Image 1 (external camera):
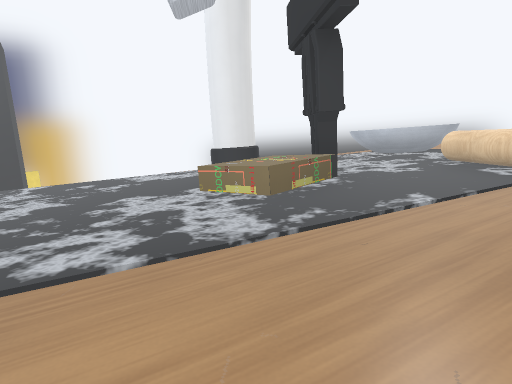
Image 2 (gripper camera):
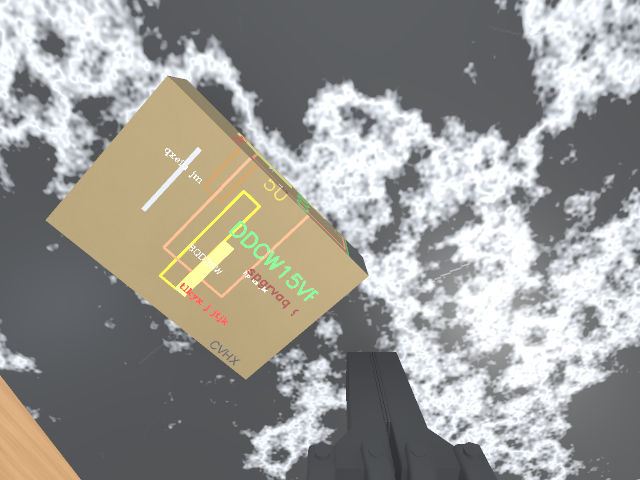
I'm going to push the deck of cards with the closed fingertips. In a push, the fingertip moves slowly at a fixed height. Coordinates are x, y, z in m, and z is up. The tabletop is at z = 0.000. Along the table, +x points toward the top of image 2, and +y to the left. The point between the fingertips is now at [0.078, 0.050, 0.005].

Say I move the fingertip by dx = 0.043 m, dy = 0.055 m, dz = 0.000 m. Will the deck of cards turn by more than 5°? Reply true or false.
true

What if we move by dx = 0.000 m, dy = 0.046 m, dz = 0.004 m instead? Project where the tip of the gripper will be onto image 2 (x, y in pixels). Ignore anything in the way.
[257, 376]
